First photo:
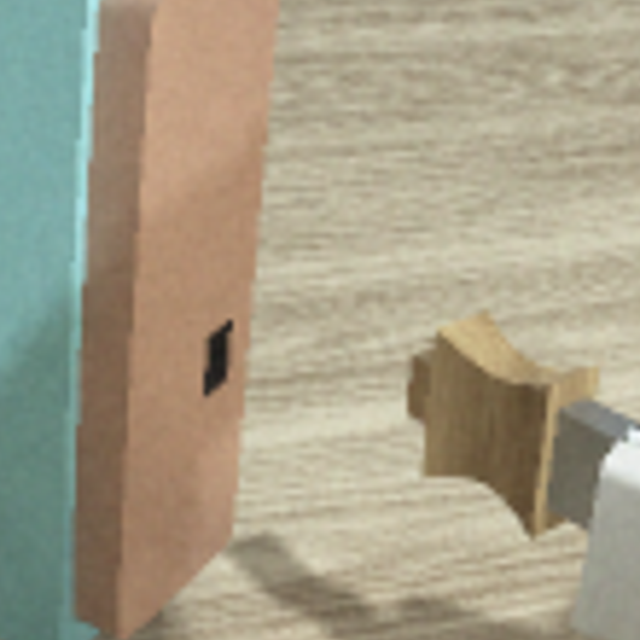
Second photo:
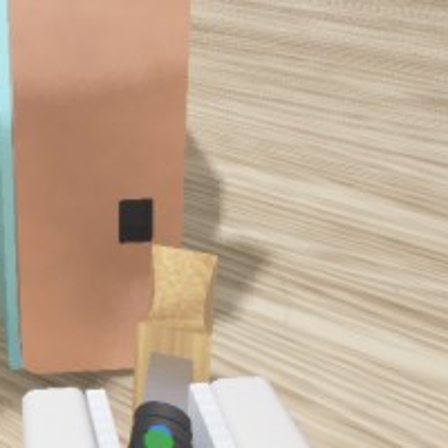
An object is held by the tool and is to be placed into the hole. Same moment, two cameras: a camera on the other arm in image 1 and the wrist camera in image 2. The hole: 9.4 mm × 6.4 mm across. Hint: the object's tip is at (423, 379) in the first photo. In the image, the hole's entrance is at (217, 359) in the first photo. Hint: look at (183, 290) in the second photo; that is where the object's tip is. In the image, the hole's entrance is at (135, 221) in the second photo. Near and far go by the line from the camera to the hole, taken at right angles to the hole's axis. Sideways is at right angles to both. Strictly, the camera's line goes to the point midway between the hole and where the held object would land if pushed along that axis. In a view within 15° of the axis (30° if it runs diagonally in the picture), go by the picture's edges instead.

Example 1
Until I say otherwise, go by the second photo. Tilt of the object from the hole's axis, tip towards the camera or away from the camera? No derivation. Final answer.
Away
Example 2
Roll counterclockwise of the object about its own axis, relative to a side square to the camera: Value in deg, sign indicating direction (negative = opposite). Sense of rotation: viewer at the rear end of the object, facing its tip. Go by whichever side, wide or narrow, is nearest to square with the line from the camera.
3
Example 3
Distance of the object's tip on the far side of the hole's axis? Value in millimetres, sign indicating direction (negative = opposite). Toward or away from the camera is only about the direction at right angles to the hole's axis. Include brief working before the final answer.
The second photo: tip at (183, 290), hole at (135, 221)
The first photo: tip at (423, 379), hole at (217, 359)
Let g be the gap along the axis, d the offset away from the second photo's camera, and s the offset to the right in the second photo
s ≈ 2.4 mm
In the second photo it looks 11.6 mm out along the axis: 0.59 g + 0.81 d - 0.01 s = 11.6
In the first photo it looks 24.5 mm out along the axis: 0.91 g + 0.33 d + 0.24 s = 24.5
Solving: g = 28.7 mm, d = -6.5 mm
Answer: -6.5
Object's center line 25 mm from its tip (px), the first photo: (577, 459)
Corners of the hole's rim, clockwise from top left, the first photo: (207, 337), (232, 318), (227, 380), (202, 400)
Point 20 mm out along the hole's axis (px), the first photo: (356, 406)
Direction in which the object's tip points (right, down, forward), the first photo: [-0.69, -0.23, 0.68]
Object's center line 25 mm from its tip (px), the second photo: (168, 410)
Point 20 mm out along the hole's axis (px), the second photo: (166, 291)
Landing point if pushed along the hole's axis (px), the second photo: (136, 189)
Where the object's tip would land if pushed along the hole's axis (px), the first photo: (220, 313)
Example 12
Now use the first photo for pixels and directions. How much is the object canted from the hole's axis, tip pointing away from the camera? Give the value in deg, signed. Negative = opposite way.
20
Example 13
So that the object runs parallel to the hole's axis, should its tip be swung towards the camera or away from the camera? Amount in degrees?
Towards, 20°
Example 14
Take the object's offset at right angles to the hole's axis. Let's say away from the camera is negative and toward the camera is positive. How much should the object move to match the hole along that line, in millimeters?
-3.6 mm
